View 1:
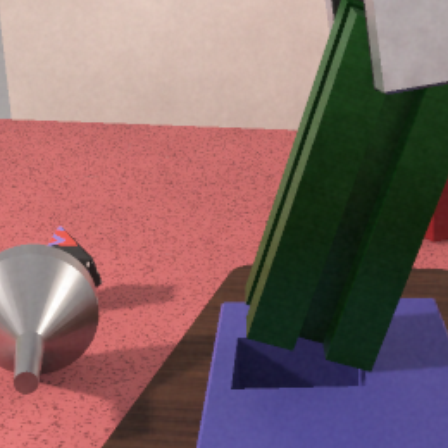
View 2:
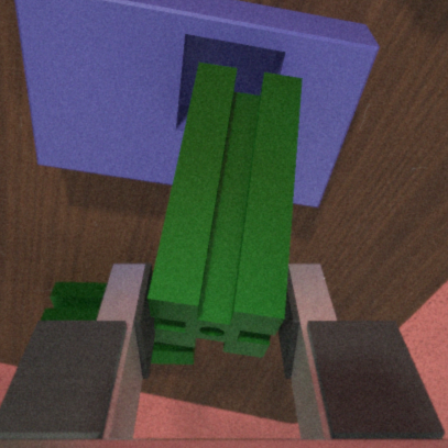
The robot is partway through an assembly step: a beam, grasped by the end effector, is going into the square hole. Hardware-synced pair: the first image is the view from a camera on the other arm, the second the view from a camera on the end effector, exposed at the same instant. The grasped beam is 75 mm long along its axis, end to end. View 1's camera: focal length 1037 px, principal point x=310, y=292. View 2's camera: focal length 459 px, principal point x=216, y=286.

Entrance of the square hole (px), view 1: x=298, y=360
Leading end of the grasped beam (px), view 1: x=305, y=327
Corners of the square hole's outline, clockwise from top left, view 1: x=237, y=338, x=358, y=335, x=367, y=385, x=231, y=389
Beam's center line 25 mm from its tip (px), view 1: x=339, y=234
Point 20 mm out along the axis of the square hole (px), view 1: x=296, y=281
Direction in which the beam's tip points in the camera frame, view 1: [-0.32, 0.88, 0.35]
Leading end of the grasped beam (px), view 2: x=244, y=110
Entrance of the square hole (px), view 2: x=227, y=93
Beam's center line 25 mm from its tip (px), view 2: x=235, y=172
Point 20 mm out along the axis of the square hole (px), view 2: x=225, y=122
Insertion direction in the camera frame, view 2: [0.04, -0.71, 0.70]
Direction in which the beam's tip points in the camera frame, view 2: [0.13, -0.89, 0.43]
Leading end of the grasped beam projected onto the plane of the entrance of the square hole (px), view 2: x=244, y=101
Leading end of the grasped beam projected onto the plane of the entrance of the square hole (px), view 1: x=305, y=350

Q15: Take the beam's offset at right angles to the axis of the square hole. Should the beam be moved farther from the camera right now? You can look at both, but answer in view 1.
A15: No

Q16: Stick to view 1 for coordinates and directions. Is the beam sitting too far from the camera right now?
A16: Yes

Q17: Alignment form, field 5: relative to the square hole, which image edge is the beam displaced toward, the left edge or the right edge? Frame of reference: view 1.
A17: Right edge

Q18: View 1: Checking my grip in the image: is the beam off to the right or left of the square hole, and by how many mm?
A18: Right, 1.8 mm

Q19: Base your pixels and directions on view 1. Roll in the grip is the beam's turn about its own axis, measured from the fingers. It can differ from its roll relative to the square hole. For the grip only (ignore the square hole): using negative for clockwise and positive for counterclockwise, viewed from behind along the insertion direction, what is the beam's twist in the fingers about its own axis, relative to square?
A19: -4°

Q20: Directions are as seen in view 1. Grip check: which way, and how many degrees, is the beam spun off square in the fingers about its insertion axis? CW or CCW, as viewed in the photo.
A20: CW 4°

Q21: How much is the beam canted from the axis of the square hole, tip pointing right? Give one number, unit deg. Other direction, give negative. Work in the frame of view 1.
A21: -19

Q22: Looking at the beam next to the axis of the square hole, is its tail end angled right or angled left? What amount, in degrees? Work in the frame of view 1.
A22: 19° right

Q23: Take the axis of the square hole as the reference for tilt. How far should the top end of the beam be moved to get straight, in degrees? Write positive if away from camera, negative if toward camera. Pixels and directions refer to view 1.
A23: +3°

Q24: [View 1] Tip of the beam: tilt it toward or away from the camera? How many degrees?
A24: Toward, 3°

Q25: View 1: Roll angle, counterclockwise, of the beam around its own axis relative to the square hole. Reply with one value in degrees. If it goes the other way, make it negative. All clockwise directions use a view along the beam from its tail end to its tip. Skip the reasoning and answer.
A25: +3

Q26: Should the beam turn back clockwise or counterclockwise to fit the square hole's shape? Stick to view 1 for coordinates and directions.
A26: clockwise

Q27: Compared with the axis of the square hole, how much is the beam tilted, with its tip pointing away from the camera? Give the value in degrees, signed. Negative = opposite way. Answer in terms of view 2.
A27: -19

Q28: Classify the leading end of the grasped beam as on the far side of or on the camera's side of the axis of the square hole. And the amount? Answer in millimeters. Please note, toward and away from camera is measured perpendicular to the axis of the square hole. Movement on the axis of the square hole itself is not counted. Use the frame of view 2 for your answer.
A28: 2.8 mm to the far side

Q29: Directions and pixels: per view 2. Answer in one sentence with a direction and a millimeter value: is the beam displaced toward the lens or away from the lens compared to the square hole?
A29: It is displaced 2.8 mm away from the lens.
